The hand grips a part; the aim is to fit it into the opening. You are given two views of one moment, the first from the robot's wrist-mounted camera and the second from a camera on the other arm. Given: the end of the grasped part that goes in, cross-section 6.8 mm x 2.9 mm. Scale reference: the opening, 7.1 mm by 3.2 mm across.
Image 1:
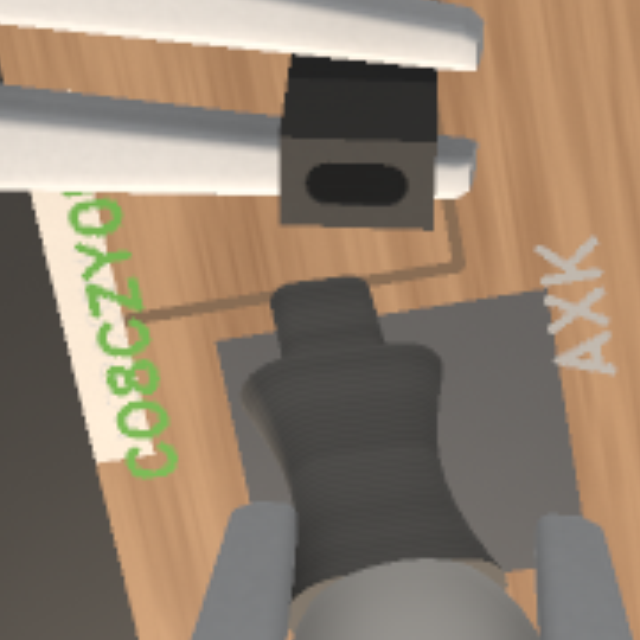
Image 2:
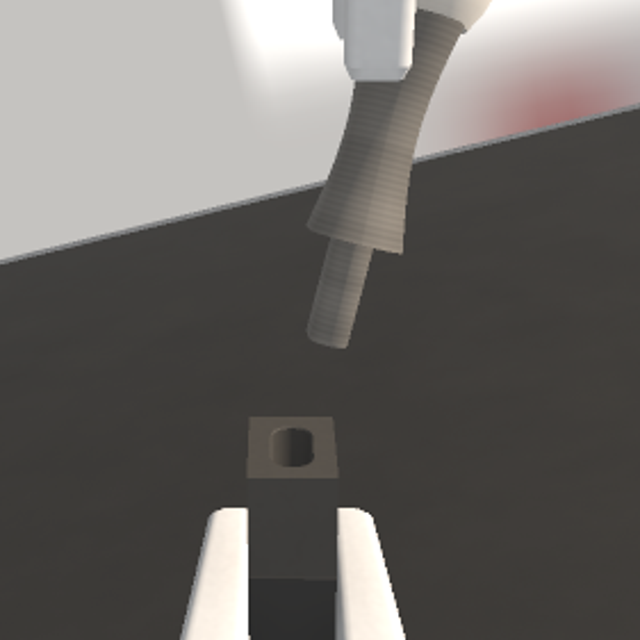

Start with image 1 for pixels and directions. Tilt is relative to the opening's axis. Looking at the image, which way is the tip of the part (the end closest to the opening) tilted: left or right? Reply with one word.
left
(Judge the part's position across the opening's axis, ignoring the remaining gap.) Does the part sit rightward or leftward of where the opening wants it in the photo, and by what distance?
Leftward, 1.9 mm
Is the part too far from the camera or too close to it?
Too far from the camera, by 2.7 mm.
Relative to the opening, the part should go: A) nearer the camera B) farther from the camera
A
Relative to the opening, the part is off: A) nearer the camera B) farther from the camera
B
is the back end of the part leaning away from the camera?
yes
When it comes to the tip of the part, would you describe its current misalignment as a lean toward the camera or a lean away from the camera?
Toward
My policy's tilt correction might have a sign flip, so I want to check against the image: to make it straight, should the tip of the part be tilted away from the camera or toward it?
The tip should be tilted away from the camera.
